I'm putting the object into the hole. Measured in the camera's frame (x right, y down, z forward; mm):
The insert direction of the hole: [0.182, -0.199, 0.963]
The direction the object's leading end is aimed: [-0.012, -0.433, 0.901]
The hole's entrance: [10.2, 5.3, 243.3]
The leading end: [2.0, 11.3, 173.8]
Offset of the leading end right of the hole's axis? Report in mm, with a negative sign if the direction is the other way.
4.6
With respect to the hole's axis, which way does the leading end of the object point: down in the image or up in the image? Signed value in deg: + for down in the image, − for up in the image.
-14.0
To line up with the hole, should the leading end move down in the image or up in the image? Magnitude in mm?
8.2 mm down
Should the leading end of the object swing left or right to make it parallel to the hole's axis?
Right
